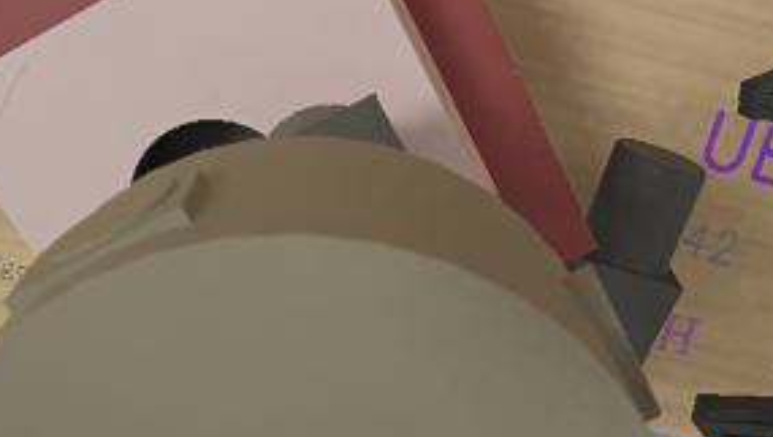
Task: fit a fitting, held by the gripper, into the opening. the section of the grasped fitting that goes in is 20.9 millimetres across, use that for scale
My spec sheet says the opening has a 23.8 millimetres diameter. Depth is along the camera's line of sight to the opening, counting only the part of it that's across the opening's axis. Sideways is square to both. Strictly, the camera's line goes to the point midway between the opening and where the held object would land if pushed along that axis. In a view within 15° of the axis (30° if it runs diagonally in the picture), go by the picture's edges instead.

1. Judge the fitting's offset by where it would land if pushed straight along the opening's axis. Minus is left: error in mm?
13 mm
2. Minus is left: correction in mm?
-13 mm
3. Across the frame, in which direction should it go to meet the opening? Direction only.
left
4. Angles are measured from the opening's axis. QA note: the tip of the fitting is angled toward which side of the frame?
Left
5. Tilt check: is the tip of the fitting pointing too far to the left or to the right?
left
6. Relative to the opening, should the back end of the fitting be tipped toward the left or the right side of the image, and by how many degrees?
Toward the left side, 2 degrees
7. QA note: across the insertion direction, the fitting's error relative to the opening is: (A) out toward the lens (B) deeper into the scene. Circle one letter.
A
